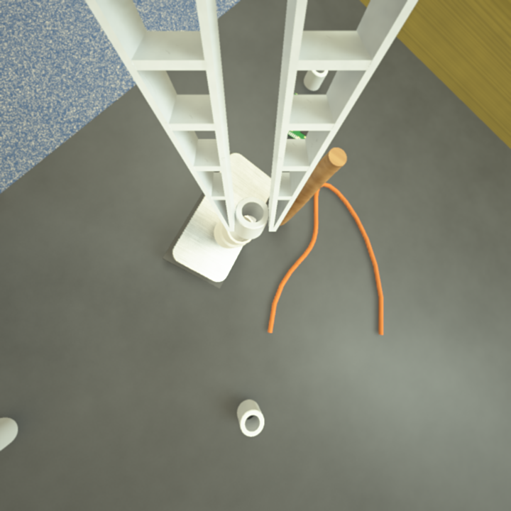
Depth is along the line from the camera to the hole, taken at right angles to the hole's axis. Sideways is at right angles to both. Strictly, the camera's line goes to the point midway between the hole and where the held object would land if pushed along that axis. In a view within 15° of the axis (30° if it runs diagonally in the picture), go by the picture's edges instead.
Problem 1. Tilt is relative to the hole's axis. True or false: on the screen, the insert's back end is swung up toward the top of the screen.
True

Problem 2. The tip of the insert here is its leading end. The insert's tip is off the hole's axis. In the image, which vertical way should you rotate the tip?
Up

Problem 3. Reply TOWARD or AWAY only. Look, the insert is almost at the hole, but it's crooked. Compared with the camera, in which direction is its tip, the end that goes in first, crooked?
AWAY

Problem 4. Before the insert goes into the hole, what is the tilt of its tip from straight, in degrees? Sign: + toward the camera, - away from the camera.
-8°

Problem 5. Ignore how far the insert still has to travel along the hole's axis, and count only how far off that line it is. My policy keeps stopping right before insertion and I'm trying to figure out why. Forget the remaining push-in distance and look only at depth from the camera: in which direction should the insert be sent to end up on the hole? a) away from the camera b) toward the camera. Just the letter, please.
a

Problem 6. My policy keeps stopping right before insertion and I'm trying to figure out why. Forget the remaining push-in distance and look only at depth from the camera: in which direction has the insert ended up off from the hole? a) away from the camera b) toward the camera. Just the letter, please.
b
